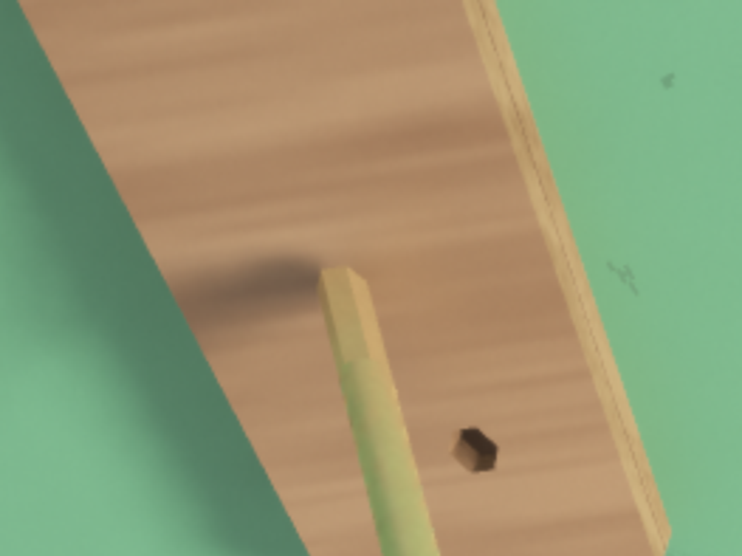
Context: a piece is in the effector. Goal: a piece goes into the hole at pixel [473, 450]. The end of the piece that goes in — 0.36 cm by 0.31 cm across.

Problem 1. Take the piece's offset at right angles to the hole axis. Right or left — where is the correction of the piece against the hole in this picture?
Right
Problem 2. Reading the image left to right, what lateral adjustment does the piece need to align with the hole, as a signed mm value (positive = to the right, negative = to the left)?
+5 mm
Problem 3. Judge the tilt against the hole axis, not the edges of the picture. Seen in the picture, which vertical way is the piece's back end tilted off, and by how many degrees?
Down, 24°
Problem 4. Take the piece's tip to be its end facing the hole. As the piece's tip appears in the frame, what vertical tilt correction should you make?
Tip tilted down
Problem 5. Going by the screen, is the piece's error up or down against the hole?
The error is up on the screen.
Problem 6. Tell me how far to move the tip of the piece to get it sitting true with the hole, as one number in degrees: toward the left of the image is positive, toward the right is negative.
-16°
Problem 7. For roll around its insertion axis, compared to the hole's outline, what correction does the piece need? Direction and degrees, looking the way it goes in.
Counterclockwise 6°
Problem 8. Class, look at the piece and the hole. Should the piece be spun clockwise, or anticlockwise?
anticlockwise
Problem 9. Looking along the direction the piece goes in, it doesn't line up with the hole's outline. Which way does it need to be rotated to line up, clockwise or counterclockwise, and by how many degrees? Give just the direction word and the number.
counterclockwise 6
